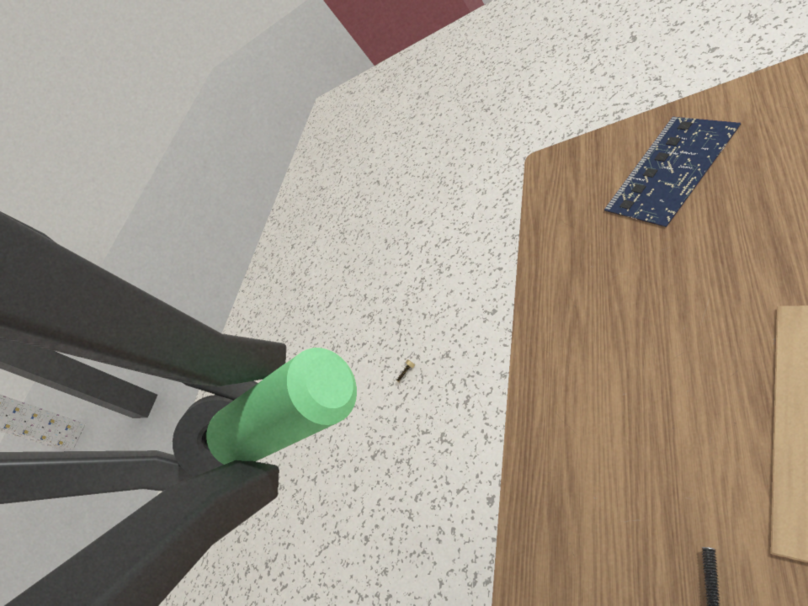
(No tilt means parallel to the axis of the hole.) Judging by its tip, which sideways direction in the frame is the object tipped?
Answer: Left

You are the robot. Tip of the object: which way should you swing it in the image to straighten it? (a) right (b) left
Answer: a

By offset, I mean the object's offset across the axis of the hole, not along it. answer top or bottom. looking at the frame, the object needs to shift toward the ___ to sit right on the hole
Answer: top

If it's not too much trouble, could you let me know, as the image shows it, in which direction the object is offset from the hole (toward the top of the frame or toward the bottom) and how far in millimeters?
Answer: Toward the bottom of the frame, 1.8 mm

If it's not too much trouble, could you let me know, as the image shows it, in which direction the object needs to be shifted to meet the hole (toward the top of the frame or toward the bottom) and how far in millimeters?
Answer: Toward the top of the frame, 1.8 mm

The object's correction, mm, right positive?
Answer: 0.6 mm

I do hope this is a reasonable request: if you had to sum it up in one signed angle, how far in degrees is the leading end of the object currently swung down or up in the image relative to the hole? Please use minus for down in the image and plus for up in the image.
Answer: -18.4°

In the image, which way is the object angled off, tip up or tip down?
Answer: Tip down
